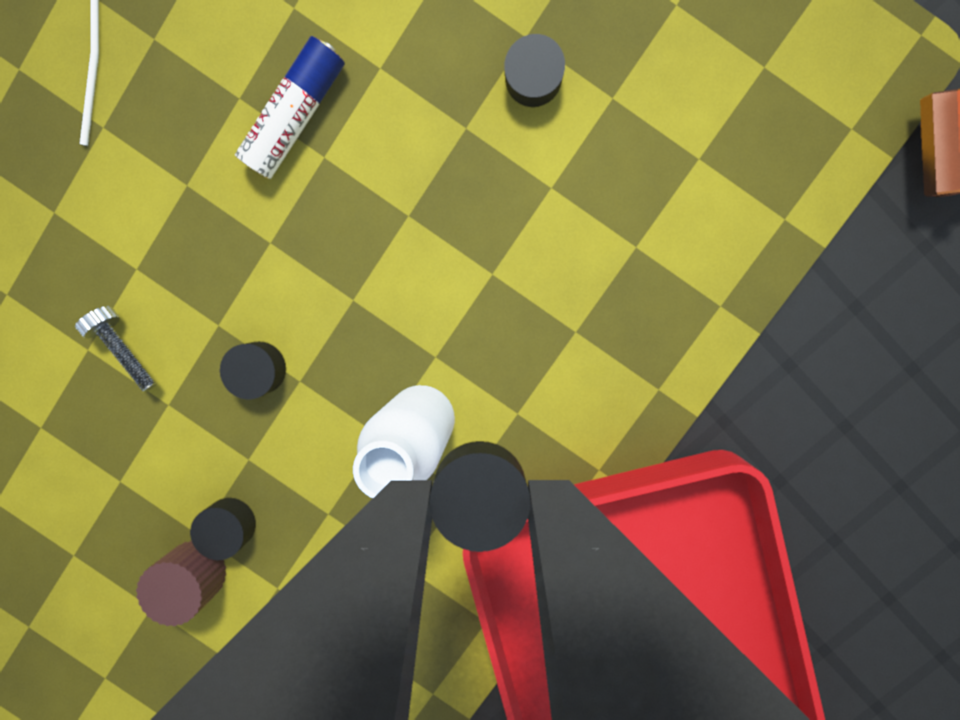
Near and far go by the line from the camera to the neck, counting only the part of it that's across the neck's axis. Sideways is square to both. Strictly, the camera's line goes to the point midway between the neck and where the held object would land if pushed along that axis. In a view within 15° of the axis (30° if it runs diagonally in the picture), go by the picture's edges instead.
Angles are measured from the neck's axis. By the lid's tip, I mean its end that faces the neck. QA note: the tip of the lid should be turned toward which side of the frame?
Right
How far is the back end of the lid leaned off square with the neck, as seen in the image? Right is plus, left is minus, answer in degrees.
2°
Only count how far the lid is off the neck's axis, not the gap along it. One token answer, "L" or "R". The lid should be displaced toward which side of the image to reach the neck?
L
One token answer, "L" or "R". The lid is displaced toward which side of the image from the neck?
R
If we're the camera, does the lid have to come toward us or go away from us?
away from us
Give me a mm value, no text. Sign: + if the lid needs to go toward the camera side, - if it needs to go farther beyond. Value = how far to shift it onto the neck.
-16.6
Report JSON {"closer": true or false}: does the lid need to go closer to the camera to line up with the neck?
{"closer": false}
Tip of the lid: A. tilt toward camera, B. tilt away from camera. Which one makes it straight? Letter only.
A
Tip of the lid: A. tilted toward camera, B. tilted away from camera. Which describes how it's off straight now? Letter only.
B
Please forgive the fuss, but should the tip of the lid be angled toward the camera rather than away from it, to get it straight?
Yes
